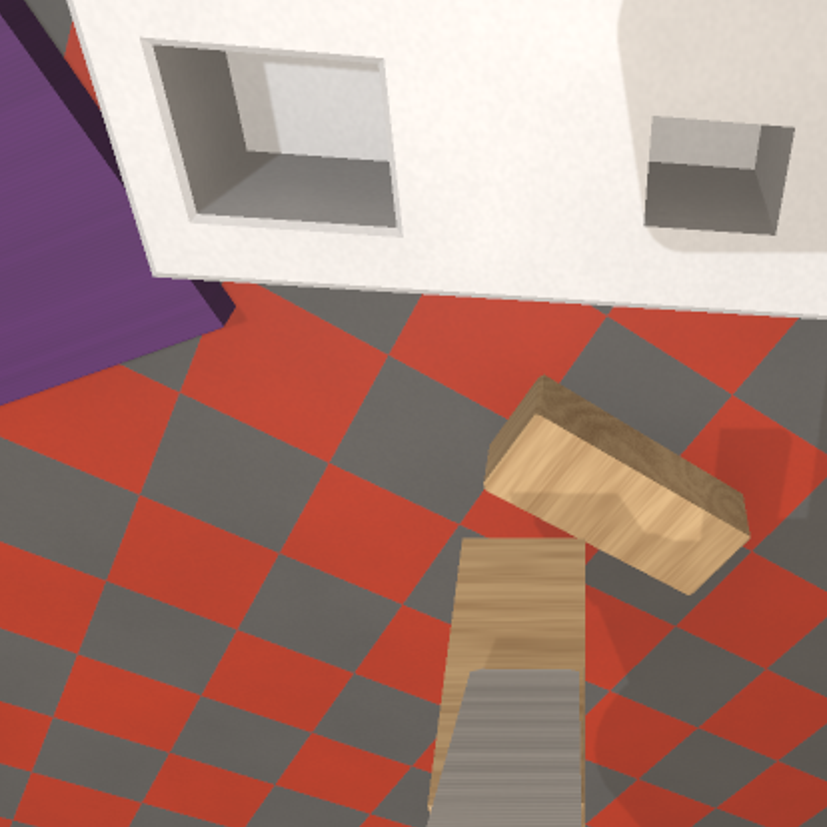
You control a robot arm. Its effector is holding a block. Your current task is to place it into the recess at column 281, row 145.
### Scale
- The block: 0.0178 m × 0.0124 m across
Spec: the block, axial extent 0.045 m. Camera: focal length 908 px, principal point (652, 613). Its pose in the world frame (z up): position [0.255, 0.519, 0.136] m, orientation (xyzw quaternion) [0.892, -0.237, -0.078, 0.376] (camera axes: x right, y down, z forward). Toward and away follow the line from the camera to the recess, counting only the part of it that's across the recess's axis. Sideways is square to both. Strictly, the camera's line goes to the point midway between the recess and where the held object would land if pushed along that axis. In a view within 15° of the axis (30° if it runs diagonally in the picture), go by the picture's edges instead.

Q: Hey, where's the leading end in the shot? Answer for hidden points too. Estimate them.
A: (526, 564)

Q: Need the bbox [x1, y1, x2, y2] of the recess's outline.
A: [149, 46, 395, 230]

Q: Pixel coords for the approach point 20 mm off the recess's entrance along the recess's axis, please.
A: (226, 220)

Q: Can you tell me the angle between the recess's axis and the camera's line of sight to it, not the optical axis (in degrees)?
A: 24.9 deg

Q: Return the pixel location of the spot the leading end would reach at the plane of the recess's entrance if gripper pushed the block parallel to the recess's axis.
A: (527, 556)

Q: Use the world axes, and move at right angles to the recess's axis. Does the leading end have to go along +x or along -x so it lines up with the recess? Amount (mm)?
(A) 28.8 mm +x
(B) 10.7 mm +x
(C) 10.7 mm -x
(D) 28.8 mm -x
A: B

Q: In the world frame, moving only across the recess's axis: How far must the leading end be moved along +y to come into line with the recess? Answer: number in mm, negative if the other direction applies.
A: 61.7

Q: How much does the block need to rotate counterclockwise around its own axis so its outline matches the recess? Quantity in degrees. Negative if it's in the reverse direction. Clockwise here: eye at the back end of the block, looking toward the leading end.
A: -2.3

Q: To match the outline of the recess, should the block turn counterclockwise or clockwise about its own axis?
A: clockwise

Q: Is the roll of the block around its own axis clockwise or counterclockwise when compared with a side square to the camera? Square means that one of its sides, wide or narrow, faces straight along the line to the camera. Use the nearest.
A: counterclockwise

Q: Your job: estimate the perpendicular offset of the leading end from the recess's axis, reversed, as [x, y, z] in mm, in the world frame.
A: [10.7, 61.7, 0.0]

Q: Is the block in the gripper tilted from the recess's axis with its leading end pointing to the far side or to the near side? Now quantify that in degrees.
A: near side, 3.0 deg

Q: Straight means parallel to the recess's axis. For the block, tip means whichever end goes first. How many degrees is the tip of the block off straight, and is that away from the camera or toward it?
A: 3.0°, toward the camera

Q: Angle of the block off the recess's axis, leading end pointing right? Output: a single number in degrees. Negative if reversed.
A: -1.8

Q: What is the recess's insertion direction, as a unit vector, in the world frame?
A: [0.00, 0.00, -1.00]

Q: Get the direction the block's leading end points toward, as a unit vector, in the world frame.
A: [0.02, 0.06, -1.00]

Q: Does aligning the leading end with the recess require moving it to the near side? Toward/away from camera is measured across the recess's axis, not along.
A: yes

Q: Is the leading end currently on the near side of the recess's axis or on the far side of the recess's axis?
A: far side

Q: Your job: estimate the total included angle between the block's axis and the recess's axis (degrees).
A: 3.5 deg
